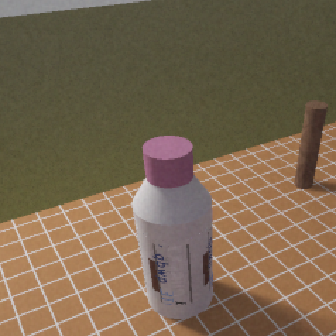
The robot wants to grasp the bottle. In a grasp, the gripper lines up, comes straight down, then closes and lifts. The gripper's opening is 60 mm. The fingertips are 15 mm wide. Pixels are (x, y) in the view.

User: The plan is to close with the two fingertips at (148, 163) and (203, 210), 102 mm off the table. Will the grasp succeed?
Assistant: Yes
